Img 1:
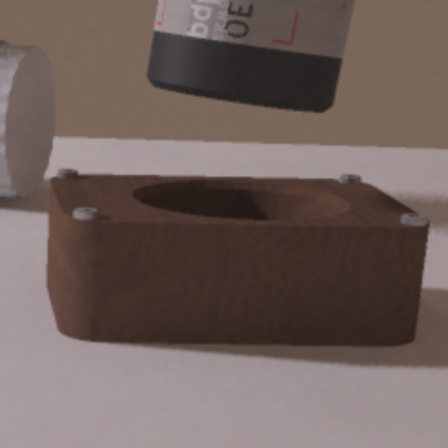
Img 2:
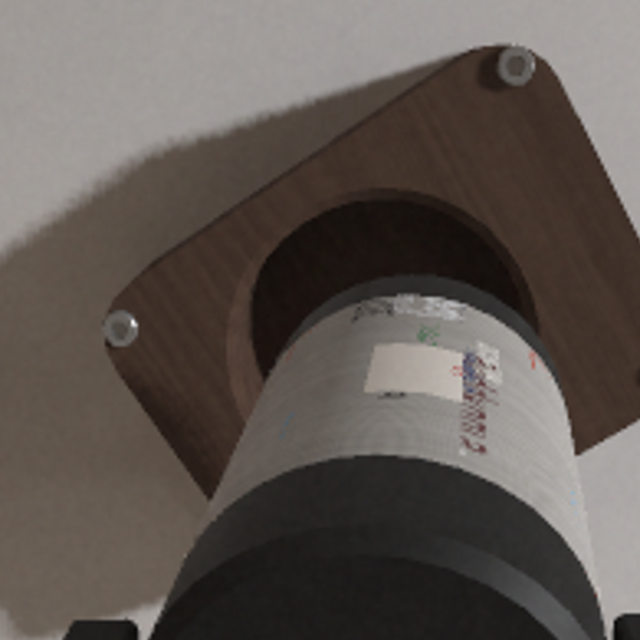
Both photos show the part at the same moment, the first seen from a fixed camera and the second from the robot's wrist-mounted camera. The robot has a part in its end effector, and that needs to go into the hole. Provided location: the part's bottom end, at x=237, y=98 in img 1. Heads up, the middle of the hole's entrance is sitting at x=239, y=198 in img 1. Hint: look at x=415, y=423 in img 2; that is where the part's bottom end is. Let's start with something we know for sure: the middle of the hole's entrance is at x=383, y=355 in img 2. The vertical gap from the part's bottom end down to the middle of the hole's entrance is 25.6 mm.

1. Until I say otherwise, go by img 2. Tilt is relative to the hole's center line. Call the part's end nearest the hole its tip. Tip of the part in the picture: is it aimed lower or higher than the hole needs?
higher
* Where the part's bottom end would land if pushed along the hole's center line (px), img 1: x=230, y=193
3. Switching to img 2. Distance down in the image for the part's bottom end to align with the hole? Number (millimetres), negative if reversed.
-5.9
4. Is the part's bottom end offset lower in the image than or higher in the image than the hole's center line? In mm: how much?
Lower, 5.9 mm
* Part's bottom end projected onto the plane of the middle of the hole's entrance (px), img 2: x=410, y=387
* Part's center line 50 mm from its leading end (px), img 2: x=397, y=557
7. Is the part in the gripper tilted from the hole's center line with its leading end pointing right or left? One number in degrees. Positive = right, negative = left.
5
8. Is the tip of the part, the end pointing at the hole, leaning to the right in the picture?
Yes
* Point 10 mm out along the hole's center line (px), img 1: x=242, y=161
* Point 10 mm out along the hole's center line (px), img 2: x=384, y=367
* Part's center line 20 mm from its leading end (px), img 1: x=252, y=21
